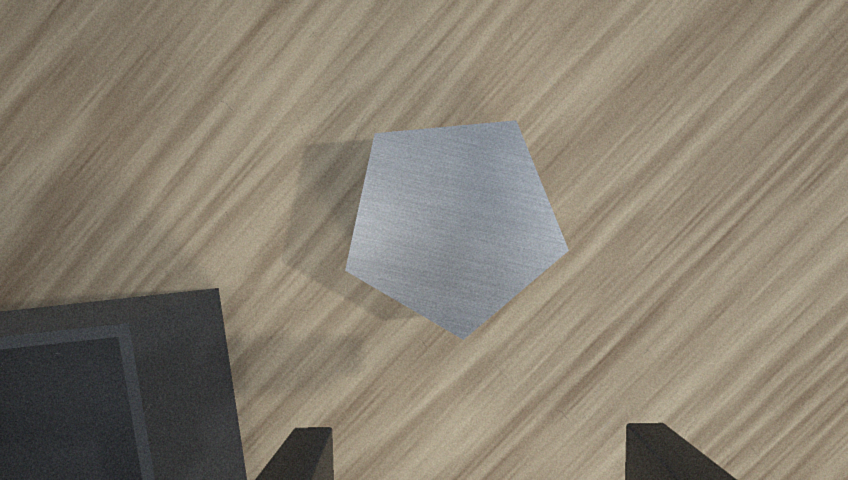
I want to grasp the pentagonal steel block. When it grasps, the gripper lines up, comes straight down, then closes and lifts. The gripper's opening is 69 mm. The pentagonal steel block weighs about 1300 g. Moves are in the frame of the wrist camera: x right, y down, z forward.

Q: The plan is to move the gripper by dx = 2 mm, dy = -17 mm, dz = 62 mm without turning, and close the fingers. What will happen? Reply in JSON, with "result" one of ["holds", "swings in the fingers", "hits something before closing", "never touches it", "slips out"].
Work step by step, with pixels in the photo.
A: Open fingertips: (374, 330) and (553, 327)
Their height above the table: 30 mm
Way in: clear.
The fingers overlap it by 7 mm from their tips.
They meet a corner or a slope.
That's too steep for friction to hold.
Answer: {"result": "slips out"}
